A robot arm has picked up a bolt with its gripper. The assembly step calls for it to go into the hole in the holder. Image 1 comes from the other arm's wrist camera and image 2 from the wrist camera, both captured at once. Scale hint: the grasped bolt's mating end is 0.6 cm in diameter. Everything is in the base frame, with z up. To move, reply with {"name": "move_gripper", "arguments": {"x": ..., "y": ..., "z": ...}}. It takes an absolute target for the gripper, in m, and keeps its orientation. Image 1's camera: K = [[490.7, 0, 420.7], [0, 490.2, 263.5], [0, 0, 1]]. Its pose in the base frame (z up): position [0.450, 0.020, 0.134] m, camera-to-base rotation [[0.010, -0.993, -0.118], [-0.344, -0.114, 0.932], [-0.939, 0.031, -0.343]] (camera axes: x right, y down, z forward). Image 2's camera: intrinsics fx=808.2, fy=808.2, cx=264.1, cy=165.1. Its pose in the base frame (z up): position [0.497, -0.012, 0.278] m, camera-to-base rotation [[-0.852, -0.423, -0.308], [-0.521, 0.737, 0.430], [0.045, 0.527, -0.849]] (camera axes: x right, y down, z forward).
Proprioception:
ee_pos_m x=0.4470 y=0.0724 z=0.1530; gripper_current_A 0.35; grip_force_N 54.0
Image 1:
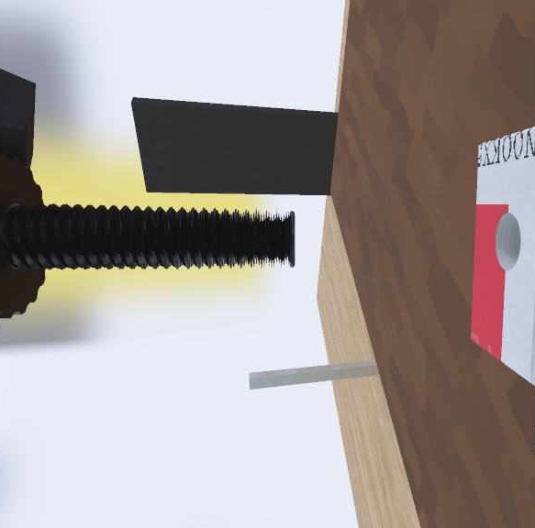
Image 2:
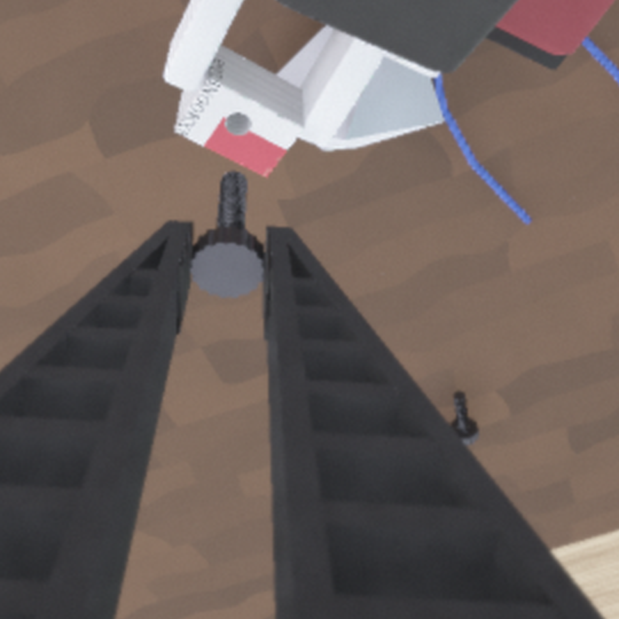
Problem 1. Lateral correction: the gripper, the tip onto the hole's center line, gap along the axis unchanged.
{"name": "move_gripper", "arguments": {"x": 0.4470, "y": 0.0724, "z": 0.1530}}
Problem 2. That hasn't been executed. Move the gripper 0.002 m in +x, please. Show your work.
Now at x=0.4470 y=0.0724 z=0.1530
Move by x=0.0020 y=0.0000 z=0.0000
x: 0.4470 + 0.0020 = 0.4490
y: 0.0724 + 0.0000 = 0.0724
z: 0.1530 + 0.0000 = 0.1530
Final answer: {"name": "move_gripper", "arguments": {"x": 0.4490, "y": 0.0724, "z": 0.1530}}
